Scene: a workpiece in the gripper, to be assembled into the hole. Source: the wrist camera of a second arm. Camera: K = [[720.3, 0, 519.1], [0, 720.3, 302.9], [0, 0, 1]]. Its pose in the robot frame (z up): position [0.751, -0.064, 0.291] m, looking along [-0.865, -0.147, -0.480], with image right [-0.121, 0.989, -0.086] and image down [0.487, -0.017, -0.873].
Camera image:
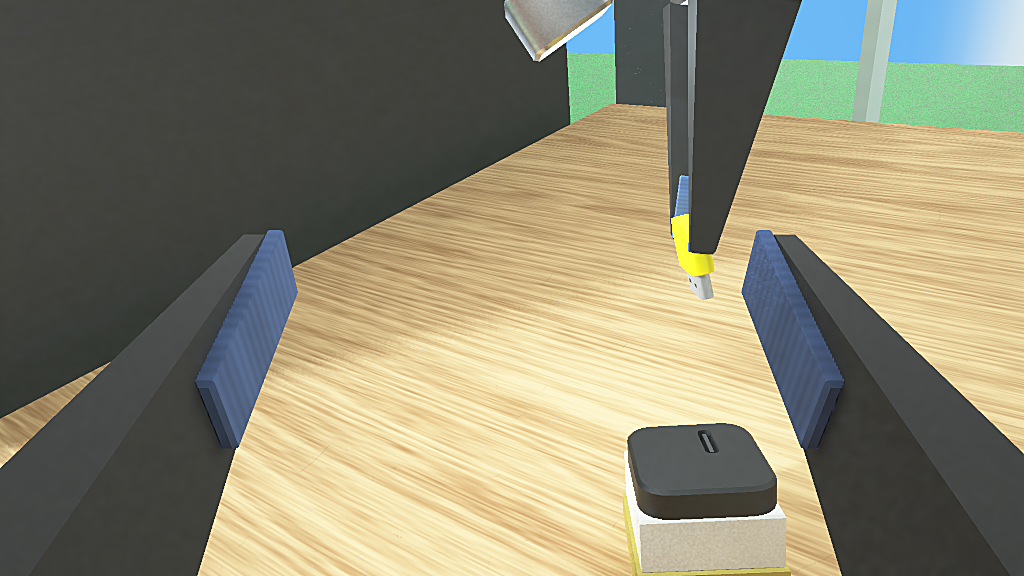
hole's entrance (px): [708, 441]
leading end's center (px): [701, 292]
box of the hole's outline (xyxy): [697, 430, 719, 453]
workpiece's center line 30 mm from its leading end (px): [687, 223]
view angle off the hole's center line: 64°
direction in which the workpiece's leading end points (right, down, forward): [0.26, 0.94, 0.23]
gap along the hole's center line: 68 mm
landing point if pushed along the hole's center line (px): [703, 441]
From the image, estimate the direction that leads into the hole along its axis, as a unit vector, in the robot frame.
[0.24, 0.02, -0.97]
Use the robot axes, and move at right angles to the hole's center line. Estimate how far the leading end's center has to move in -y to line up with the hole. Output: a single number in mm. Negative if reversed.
-2
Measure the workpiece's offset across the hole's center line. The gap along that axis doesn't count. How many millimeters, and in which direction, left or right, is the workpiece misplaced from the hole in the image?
2 mm, left
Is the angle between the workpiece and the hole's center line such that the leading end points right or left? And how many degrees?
right, 10°
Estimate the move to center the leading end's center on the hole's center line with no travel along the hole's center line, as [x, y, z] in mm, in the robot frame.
[0.0, 1.7, 0.0]
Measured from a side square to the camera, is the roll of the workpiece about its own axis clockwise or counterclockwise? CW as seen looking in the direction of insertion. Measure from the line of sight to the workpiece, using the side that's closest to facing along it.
counterclockwise
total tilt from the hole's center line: 10°
